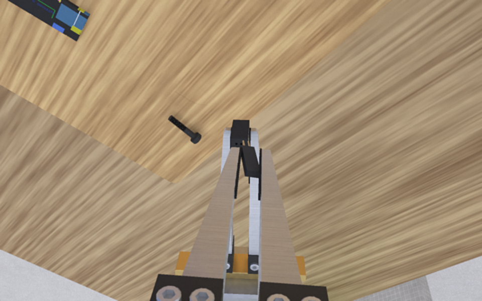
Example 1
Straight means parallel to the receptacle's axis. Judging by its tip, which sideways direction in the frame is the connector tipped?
Left
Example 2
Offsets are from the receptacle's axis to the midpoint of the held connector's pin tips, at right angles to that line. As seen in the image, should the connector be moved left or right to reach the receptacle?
Left
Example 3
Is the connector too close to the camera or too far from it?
Too close
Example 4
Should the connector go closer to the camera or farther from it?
Farther
